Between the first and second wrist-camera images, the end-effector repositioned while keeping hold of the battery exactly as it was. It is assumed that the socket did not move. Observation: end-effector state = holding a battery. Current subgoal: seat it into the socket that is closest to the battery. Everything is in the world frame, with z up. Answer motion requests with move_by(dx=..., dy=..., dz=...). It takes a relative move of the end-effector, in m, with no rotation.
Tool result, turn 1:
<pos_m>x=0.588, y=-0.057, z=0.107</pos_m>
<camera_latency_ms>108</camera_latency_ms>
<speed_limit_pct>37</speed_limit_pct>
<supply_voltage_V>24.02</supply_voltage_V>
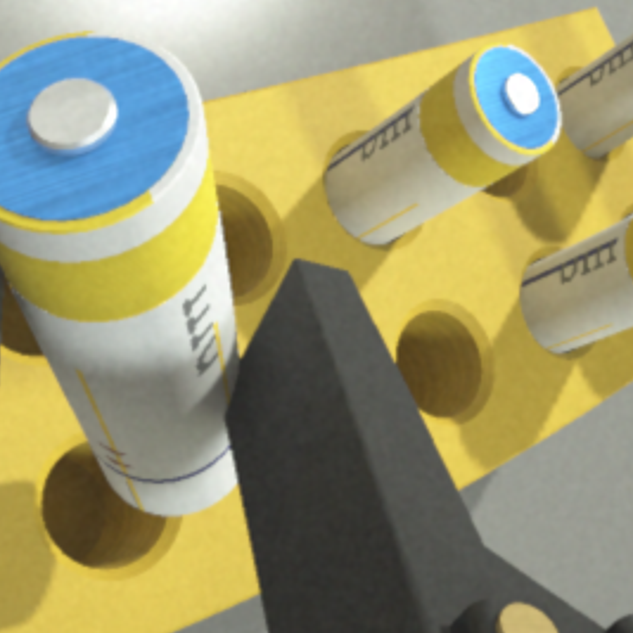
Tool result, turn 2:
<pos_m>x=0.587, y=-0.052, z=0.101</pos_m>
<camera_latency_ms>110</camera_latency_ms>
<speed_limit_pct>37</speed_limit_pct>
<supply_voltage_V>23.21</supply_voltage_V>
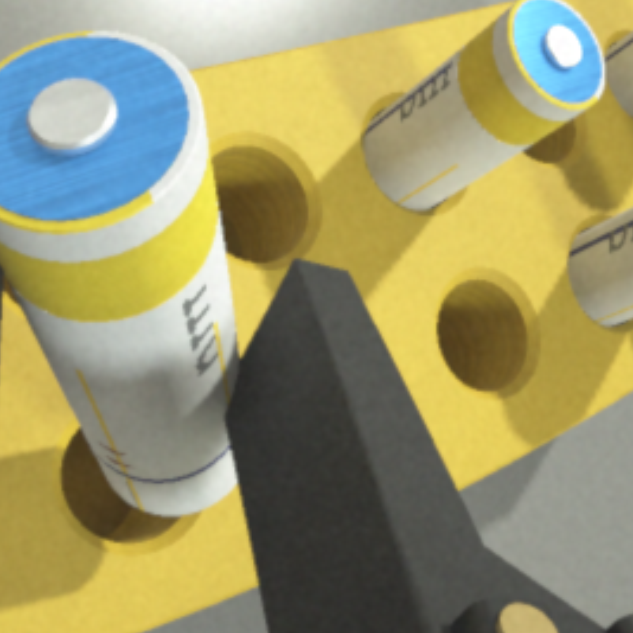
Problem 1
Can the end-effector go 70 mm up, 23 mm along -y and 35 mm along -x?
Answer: move_by(dx=-0.035, dy=-0.023, dz=0.070)

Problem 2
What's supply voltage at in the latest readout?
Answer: 23.21 V

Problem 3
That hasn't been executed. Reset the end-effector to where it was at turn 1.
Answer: move_by(dx=0.001, dy=-0.005, dz=0.006)
